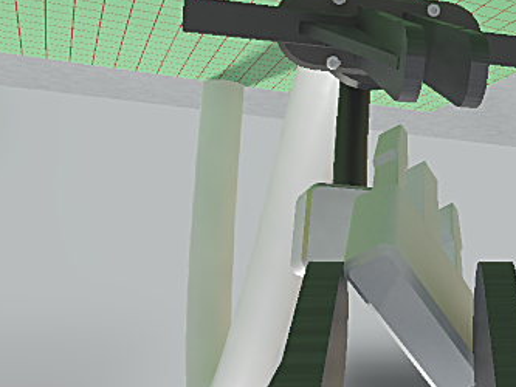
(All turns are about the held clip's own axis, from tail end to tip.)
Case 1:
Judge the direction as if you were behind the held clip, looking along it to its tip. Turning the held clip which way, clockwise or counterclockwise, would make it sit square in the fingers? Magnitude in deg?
31 degrees clockwise

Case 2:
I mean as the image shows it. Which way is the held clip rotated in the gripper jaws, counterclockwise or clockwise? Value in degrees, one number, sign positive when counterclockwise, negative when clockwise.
31
